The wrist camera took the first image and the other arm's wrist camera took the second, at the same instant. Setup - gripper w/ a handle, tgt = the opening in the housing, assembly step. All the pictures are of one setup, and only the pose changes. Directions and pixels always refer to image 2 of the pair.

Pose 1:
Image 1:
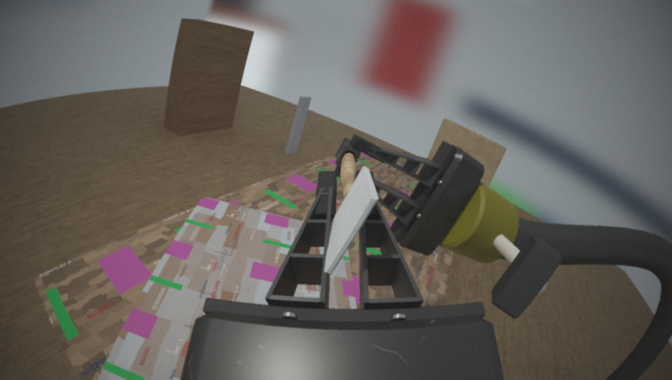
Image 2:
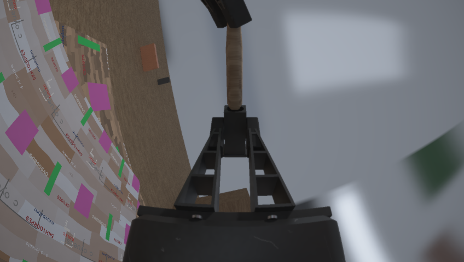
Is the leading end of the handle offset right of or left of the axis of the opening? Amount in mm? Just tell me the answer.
0.2 mm left
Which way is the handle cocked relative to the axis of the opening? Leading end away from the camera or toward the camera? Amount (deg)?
0.2° away
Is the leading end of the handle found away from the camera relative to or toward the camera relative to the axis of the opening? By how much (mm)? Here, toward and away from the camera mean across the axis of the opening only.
0.0 mm
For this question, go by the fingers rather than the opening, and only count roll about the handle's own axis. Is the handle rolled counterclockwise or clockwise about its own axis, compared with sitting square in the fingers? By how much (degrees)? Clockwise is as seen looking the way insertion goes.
27.8° clockwise
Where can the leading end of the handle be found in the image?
(234, 108)
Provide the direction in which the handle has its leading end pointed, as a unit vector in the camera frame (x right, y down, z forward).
[0.01, 0.85, 0.52]
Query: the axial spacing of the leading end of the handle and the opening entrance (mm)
0.2

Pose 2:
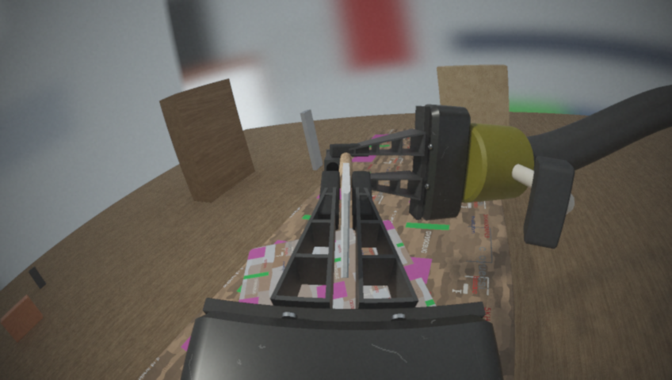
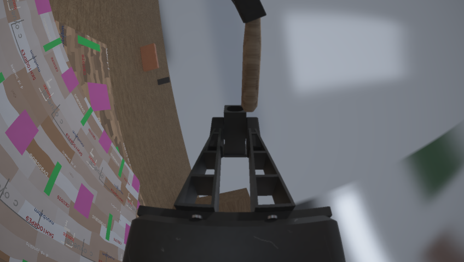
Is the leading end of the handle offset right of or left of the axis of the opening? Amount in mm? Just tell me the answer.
9.6 mm right
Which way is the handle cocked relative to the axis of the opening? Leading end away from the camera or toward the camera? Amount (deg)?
0.6° away
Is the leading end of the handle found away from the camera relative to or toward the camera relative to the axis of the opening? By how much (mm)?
9.6 mm toward
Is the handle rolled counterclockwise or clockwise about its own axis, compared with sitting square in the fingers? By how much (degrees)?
0.0°
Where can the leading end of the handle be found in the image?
(249, 110)
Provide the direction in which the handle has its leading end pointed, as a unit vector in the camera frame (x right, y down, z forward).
[-0.01, 0.85, 0.53]
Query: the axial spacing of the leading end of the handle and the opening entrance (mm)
3.2

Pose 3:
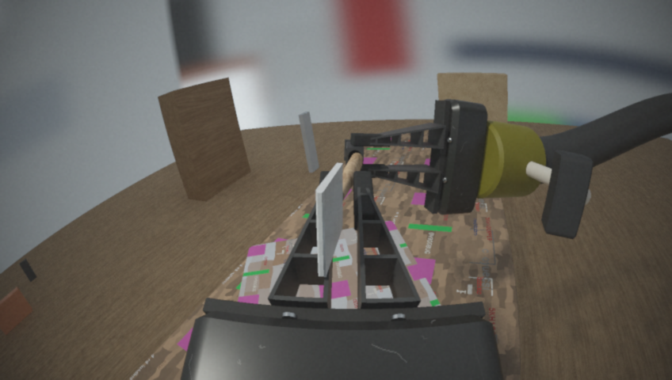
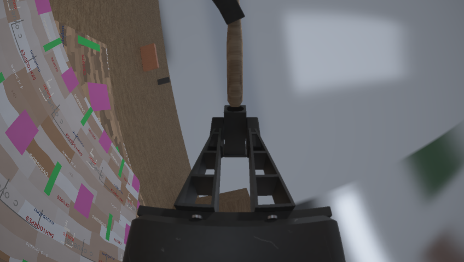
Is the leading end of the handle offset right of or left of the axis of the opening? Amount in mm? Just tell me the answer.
0.0 mm
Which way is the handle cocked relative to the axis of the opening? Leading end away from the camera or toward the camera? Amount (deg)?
7.2° toward
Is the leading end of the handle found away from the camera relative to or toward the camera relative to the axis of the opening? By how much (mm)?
1.8 mm toward
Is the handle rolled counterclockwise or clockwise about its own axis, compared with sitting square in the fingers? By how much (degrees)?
0.0°
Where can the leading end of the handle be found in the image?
(235, 106)
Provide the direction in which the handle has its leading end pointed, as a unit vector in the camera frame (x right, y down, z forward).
[0.01, 0.91, 0.41]
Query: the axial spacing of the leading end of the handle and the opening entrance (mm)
2.8

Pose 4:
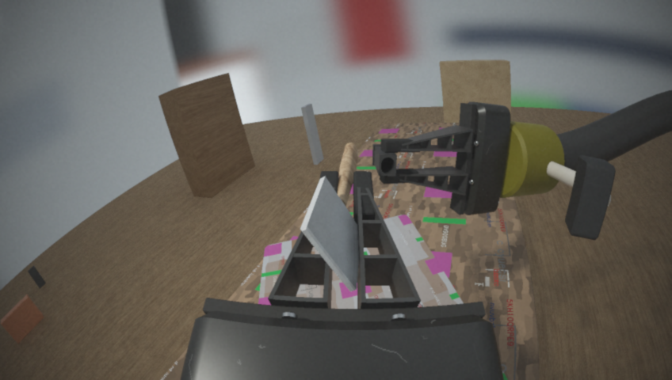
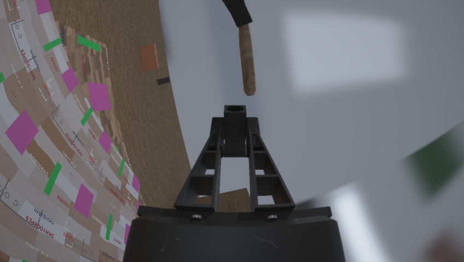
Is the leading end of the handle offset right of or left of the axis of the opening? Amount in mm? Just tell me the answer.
11.6 mm right
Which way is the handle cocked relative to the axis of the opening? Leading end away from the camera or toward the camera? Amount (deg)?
3.9° toward
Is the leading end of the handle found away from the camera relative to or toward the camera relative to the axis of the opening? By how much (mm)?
27.2 mm away
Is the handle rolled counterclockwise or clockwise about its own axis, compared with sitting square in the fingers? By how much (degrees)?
31.7° counterclockwise
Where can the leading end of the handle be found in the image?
(250, 95)
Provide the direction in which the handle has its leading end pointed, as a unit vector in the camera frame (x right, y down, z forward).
[0.11, 0.88, 0.45]
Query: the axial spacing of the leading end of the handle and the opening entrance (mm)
0.5

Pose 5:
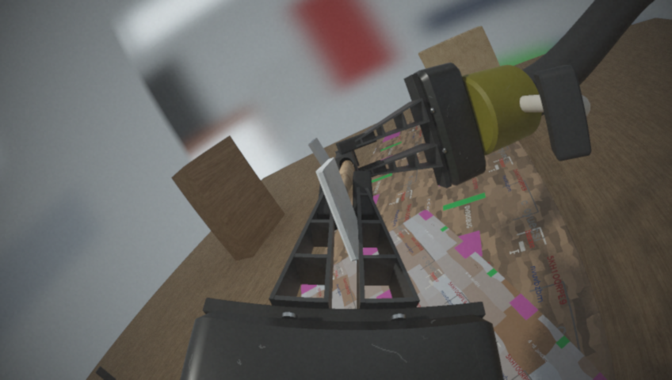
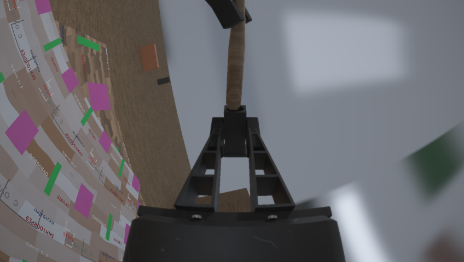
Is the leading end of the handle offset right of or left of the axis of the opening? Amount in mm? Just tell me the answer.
1.4 mm left
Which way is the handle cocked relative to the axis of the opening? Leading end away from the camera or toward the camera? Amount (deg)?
0.3° away
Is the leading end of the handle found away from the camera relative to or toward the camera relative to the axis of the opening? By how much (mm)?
0.9 mm toward
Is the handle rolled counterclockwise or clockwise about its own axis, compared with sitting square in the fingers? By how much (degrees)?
20.7° counterclockwise
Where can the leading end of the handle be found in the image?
(233, 108)
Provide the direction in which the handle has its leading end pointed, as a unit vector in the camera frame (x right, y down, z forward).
[-0.05, 0.85, 0.52]
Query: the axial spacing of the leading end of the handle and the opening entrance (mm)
0.3

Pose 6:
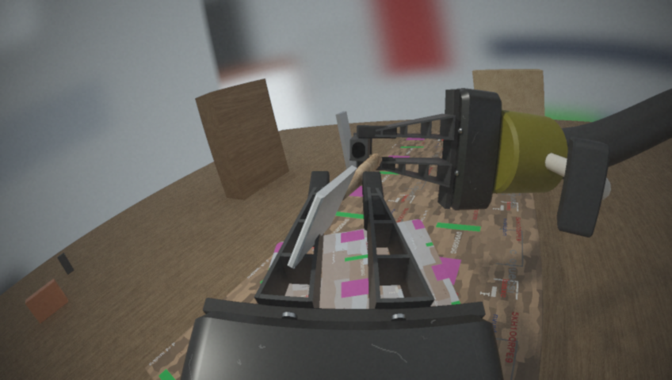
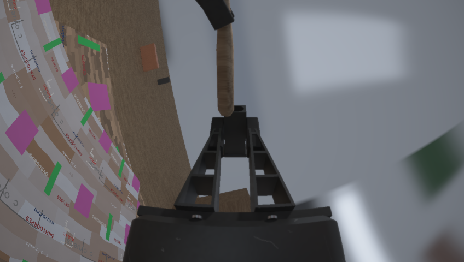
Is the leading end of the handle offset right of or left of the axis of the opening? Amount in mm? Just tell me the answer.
6.3 mm left
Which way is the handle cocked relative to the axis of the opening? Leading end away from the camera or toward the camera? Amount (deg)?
8.3° toward
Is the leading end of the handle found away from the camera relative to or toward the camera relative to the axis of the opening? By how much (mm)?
13.1 mm toward
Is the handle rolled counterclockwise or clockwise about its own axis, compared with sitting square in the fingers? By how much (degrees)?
23.2° clockwise
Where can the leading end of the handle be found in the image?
(225, 115)
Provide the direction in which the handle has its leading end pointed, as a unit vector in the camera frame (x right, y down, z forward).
[0.01, 0.92, 0.39]
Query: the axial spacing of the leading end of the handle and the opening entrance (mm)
1.3
